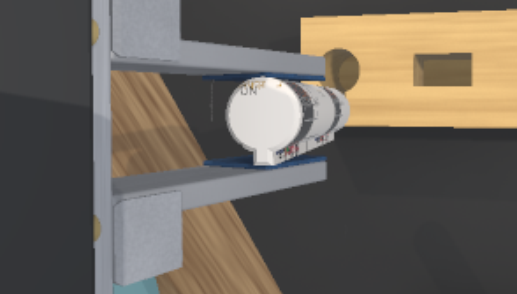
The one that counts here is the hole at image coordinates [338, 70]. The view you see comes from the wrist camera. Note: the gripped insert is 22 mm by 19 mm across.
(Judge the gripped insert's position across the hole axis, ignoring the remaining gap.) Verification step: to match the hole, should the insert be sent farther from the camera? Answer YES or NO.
YES
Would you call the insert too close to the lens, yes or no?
Yes
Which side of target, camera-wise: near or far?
Near.
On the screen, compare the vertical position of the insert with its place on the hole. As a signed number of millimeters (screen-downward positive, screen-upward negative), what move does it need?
-18 mm
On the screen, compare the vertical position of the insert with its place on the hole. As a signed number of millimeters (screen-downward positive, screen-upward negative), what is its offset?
+18 mm
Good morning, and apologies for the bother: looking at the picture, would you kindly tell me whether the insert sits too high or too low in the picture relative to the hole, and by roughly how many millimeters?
Too low, by 18 mm
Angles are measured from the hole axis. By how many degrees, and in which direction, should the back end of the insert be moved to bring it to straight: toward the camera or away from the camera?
7°, away from the camera
